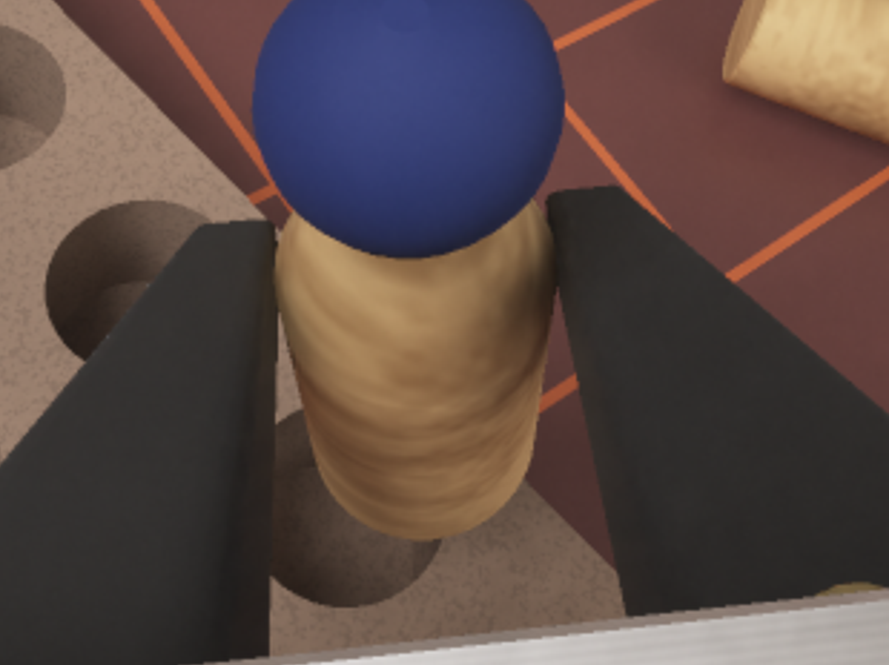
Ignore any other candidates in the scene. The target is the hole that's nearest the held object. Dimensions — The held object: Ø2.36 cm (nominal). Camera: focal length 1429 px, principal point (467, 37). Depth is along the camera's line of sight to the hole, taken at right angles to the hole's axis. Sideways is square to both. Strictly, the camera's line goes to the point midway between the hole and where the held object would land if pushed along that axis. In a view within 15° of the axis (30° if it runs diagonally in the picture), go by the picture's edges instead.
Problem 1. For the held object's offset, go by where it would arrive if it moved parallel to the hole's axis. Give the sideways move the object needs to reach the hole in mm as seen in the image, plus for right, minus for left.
-4.6 mm
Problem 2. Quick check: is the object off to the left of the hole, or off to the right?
It's off to the right.
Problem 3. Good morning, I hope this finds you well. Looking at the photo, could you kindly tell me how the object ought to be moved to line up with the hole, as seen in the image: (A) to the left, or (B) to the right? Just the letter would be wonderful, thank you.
A
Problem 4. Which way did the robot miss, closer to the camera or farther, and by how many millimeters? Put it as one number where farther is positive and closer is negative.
+4.0 mm
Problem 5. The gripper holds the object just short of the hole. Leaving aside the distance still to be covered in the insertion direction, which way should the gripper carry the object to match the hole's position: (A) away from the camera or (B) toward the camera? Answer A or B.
B
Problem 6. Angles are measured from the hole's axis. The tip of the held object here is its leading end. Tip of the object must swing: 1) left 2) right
1
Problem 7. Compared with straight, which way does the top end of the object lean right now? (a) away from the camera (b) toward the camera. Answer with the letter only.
b
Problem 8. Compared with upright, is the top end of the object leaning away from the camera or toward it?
toward
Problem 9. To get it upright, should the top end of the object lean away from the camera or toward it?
away
